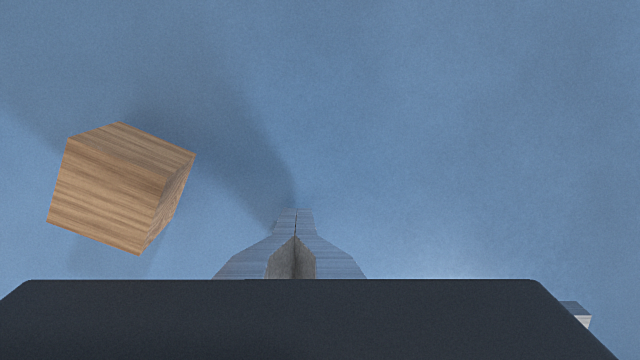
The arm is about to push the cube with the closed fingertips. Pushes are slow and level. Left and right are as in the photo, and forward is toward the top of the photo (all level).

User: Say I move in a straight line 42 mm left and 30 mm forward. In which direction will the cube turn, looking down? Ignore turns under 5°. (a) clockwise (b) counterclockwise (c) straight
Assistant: b
